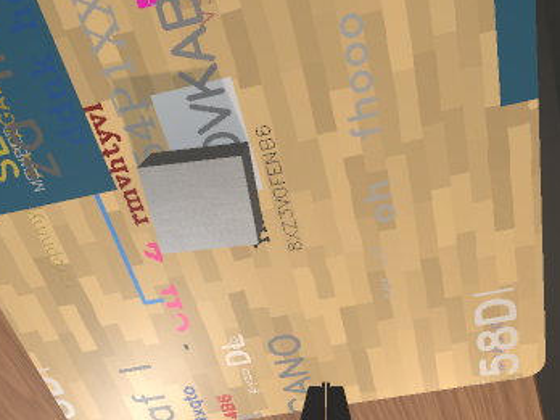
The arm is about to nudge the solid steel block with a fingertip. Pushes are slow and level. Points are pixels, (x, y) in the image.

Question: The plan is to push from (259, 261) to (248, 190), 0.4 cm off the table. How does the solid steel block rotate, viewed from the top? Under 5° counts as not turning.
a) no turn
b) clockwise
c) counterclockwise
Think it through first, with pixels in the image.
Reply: In the image, it goes mostly up.
The center of mass is at (204, 198). Projected to the push's height, it's at (207, 192).
The push's line passes right of the center of mass.
Pushing up, right of the center of mass, turns it counterclockwise.
Answer: c
